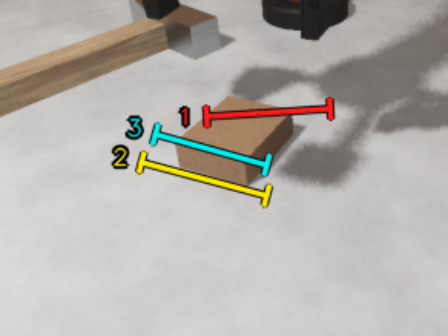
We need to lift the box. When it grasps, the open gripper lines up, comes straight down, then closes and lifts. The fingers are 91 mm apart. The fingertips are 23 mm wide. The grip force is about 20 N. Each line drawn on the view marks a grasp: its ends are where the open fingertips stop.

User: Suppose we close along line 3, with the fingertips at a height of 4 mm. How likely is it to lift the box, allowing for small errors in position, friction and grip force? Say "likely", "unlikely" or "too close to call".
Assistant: likely
